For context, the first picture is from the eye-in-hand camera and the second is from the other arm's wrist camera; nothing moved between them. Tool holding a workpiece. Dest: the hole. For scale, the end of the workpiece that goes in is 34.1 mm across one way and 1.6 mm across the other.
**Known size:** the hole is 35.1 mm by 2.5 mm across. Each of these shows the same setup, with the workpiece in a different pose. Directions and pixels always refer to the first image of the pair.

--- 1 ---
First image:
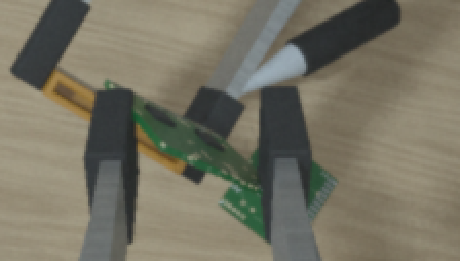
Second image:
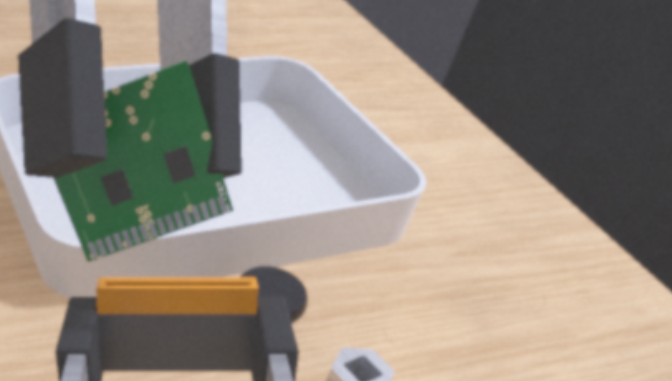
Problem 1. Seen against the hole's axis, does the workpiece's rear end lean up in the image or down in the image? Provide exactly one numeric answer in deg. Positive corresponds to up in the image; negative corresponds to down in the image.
-16
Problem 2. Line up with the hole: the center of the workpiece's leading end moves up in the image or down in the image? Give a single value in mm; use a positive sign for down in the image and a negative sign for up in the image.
5.6
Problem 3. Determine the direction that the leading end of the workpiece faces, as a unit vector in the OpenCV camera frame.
[-0.42, -0.47, 0.78]
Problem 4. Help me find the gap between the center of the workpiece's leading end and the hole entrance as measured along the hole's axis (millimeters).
15.2 mm

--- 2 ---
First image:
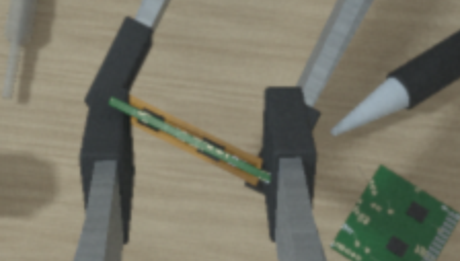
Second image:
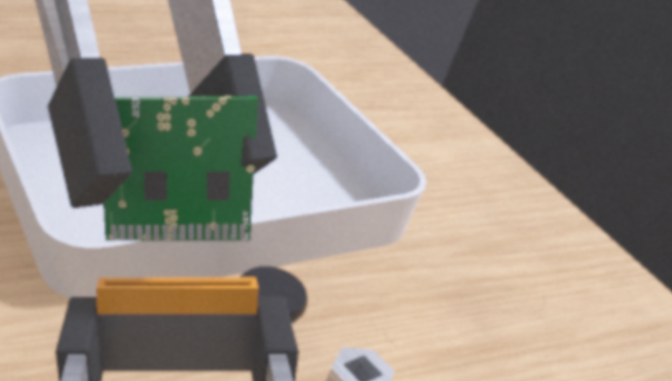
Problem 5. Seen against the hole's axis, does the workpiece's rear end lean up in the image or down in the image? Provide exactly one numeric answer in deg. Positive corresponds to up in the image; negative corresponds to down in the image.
0
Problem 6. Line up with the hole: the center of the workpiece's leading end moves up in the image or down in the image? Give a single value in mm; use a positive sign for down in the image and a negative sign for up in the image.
0.1
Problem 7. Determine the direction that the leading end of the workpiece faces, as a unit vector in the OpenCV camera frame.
[-0.03, -0.06, 1.00]
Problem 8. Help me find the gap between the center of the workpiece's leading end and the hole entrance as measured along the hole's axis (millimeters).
10.9 mm

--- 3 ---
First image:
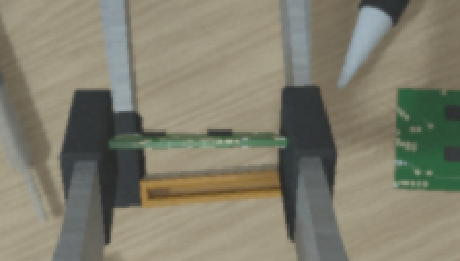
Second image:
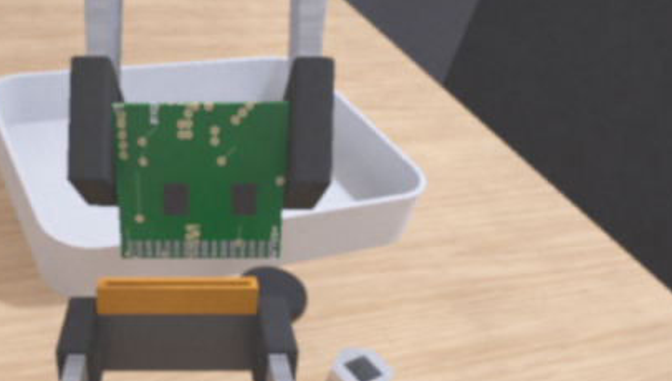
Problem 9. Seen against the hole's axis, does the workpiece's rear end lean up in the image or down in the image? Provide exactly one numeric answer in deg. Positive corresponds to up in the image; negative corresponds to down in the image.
0
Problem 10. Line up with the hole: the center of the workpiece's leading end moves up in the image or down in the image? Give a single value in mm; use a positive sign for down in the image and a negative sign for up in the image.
13.4
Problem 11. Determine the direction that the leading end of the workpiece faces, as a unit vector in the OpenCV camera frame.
[-0.02, -0.09, 1.00]
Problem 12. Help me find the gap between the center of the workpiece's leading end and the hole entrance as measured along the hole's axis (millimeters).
12.1 mm
